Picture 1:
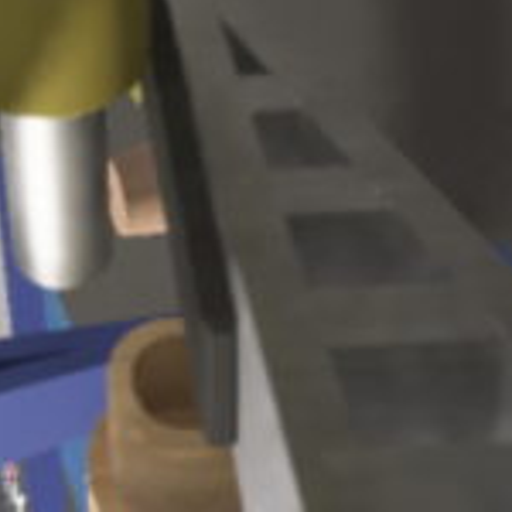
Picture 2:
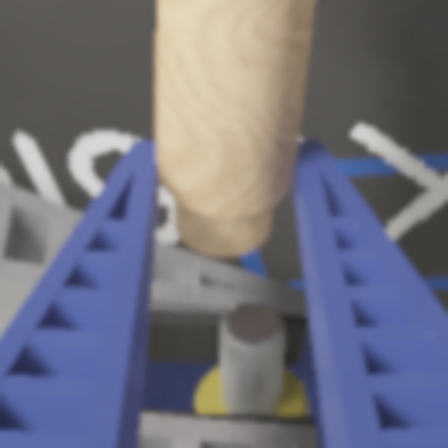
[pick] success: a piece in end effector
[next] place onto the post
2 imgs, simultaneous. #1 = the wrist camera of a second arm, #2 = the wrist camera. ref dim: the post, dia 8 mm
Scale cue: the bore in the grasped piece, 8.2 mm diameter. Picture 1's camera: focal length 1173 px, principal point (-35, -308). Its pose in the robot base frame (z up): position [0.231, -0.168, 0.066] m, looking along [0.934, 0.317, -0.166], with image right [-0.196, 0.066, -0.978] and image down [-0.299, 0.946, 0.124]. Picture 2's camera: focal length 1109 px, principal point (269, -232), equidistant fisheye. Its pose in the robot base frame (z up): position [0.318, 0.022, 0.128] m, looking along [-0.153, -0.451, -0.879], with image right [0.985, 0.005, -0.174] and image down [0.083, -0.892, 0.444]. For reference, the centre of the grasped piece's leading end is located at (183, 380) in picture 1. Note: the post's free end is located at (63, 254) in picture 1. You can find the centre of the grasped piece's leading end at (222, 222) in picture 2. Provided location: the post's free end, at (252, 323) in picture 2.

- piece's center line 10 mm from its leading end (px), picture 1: (185, 466)
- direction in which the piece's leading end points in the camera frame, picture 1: [-0.09, -0.92, -0.37]
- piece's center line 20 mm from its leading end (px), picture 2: (229, 106)
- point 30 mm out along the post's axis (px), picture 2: (252, 159)
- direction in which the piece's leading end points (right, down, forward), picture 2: [-0.07, 0.90, 0.43]
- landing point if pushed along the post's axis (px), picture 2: (223, 270)
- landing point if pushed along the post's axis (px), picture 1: (179, 283)

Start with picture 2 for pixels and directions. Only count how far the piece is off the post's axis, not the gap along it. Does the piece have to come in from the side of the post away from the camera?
Yes

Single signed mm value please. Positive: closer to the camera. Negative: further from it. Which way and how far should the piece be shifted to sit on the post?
8.6

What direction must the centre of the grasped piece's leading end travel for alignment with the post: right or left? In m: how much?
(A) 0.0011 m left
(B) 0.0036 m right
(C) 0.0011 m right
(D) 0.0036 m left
B

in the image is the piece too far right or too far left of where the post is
too far left

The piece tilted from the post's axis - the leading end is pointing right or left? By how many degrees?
left, 3.1 deg

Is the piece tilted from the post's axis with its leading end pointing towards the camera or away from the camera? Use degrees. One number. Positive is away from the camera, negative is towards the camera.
-0.2

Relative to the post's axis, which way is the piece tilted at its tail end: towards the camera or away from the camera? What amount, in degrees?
away, 0.2 deg

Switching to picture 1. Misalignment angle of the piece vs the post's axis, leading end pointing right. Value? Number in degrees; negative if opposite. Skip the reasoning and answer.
0.0

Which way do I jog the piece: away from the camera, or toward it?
away

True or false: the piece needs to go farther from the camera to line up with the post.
True
